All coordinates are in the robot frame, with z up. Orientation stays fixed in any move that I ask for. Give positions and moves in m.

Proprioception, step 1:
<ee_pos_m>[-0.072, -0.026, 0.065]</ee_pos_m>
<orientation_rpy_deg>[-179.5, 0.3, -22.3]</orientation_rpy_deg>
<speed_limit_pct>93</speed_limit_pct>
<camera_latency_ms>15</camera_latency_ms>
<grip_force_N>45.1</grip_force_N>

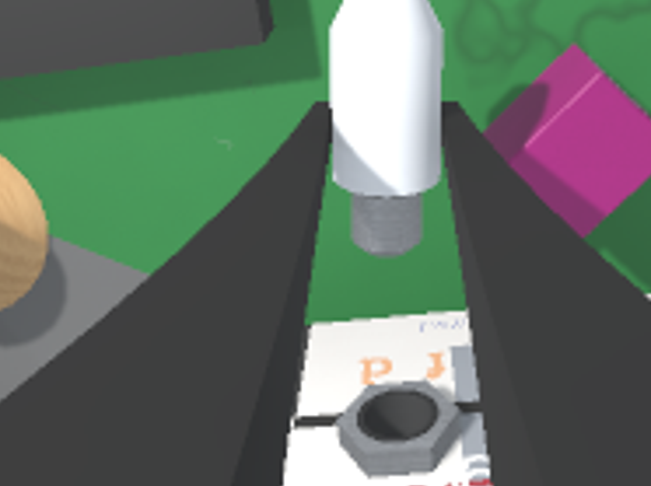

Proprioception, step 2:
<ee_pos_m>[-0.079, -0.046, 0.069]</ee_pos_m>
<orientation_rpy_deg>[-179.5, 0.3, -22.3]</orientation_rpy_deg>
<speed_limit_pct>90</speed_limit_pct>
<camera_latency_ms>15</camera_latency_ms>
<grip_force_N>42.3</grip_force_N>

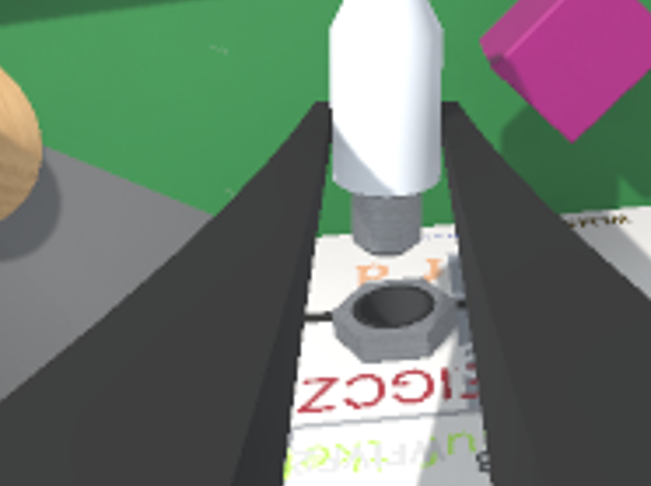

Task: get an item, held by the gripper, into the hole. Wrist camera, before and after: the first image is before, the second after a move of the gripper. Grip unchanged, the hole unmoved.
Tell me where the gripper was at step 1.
[-0.072, -0.026, 0.065]

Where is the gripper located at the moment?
[-0.079, -0.046, 0.069]

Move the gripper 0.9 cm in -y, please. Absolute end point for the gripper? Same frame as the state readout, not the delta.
[-0.079, -0.055, 0.069]
